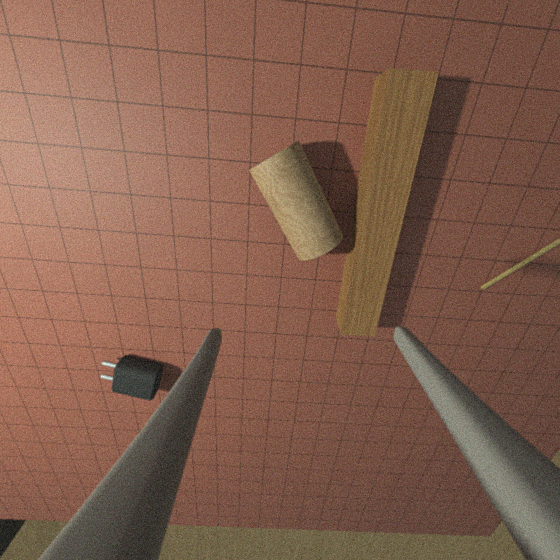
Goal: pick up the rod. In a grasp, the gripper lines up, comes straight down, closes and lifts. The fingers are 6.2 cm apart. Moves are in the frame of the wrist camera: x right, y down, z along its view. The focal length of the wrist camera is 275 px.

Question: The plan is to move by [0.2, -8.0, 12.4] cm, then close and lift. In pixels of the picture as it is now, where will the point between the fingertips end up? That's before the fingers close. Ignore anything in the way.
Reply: [295, 205]

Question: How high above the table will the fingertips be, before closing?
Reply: 0.6 cm

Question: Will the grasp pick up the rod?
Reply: Yes.

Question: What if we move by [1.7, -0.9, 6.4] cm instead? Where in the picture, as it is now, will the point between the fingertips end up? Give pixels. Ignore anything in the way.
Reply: [325, 297]

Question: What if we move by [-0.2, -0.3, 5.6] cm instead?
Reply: [295, 308]
